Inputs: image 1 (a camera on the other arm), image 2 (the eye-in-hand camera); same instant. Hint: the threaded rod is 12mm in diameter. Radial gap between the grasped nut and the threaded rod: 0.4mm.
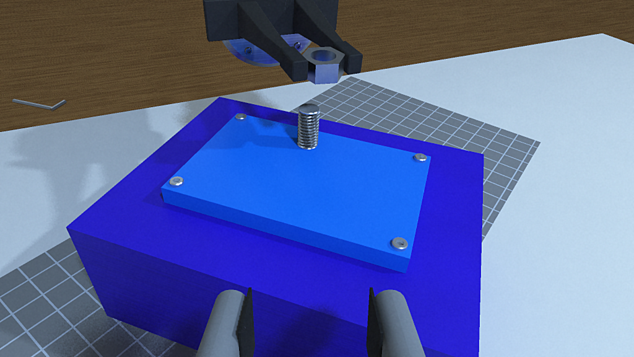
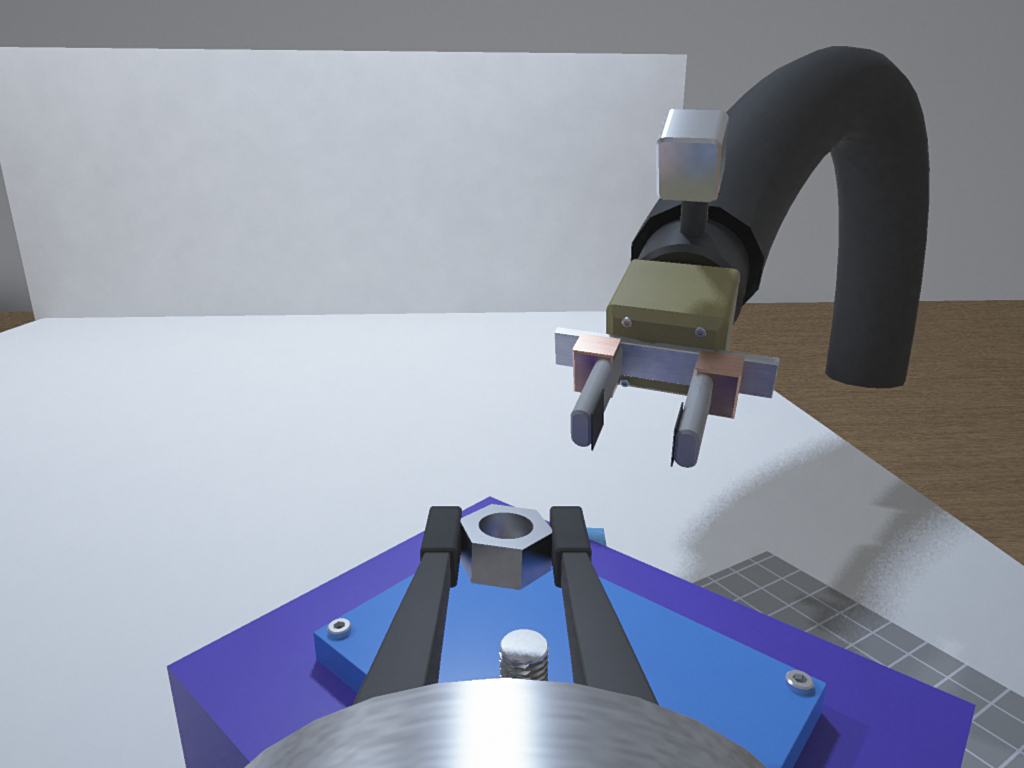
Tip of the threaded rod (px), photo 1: [309, 108]
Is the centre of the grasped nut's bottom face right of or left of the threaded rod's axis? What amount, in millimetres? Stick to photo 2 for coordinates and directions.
Left, 4.8 mm
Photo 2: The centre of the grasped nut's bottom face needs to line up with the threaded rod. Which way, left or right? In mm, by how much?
Right, 4.8 mm
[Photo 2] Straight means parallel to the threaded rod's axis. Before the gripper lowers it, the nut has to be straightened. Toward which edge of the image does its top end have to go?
Left
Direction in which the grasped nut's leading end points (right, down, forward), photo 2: [-0.04, 0.97, 0.26]
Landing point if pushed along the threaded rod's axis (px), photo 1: [319, 109]
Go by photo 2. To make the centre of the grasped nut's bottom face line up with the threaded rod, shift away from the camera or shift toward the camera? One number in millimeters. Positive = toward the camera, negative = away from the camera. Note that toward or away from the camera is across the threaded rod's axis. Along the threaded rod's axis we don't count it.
3.3
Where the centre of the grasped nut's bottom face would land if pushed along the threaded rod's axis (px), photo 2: [504, 635]
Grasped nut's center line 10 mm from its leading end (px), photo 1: [323, 55]
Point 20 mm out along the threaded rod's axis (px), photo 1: [311, 72]
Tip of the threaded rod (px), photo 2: [524, 644]
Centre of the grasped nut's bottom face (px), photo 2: [504, 564]
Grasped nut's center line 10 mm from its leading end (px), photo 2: [505, 526]
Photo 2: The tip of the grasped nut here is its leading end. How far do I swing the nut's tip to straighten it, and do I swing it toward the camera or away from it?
2.4°, away from the camera
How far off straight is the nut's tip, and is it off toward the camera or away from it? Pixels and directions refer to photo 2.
2.4°, toward the camera
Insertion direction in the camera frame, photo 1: [-0.05, 0.78, 0.63]
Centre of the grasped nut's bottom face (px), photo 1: [322, 74]
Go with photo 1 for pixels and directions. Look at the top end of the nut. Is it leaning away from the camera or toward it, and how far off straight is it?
Toward the camera, 3.0 degrees
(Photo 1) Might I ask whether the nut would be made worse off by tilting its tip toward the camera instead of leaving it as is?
No
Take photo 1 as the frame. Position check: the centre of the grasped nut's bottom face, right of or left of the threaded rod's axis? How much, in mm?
Right, 5.7 mm
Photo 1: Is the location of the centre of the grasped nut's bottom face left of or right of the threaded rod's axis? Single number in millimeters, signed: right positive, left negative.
5.7
